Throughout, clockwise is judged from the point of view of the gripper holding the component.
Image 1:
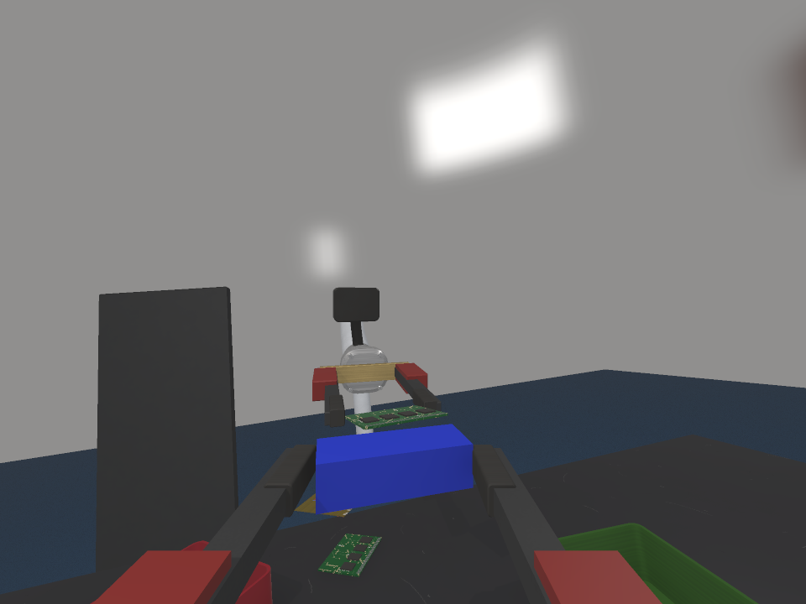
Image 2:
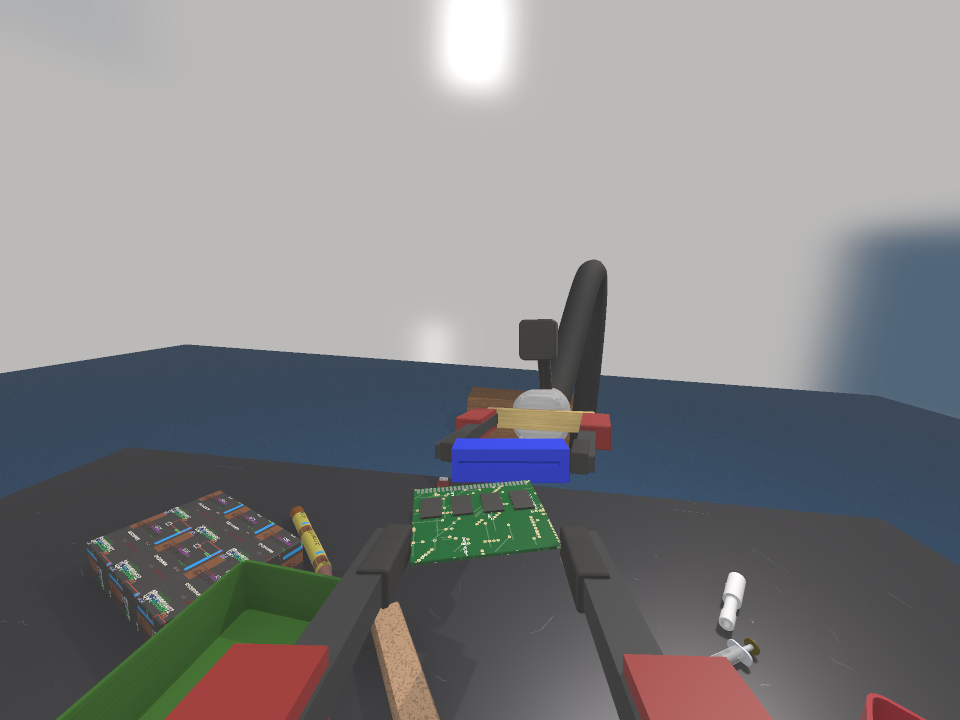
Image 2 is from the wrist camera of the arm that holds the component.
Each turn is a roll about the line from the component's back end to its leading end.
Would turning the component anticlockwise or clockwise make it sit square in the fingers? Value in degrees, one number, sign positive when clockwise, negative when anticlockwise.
-1
